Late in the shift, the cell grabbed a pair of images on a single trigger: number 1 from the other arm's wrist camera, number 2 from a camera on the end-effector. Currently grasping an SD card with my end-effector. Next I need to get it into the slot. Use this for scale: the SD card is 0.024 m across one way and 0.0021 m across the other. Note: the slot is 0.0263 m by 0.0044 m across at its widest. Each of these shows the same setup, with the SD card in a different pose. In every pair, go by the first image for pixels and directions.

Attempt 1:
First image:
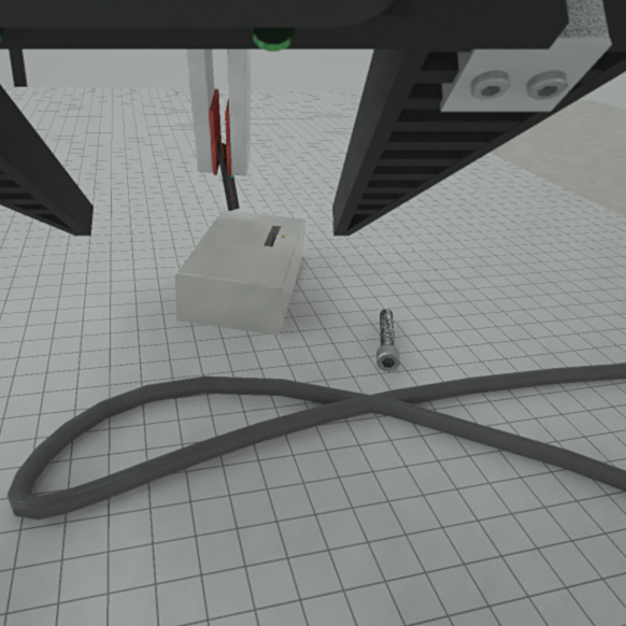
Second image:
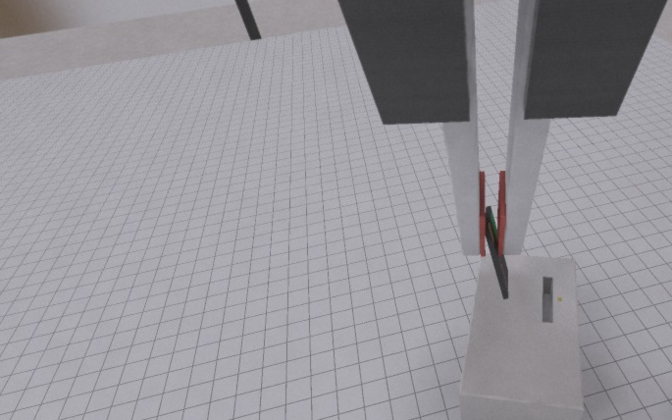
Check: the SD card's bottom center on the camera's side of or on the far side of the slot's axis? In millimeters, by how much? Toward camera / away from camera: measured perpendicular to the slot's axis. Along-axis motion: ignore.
1 mm to the camera's side
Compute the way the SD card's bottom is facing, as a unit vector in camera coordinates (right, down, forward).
[0.17, 0.98, 0.13]
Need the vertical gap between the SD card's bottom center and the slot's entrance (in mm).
13

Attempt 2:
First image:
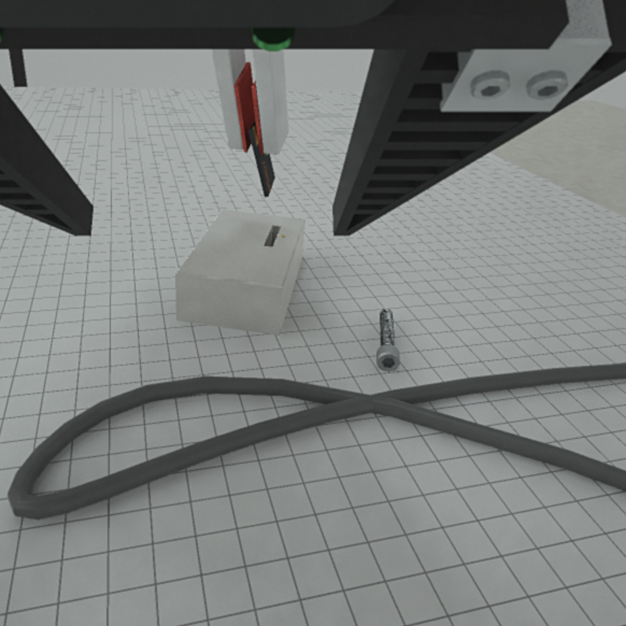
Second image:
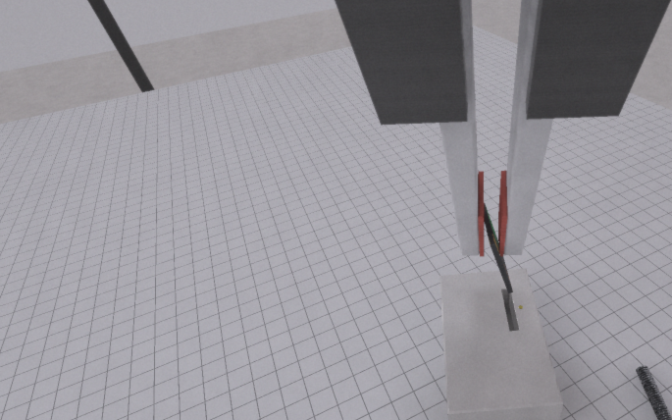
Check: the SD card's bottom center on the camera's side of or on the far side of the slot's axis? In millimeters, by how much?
1 mm to the far side
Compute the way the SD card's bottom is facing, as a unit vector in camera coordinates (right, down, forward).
[0.22, 0.86, 0.47]
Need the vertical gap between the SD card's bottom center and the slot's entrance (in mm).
24
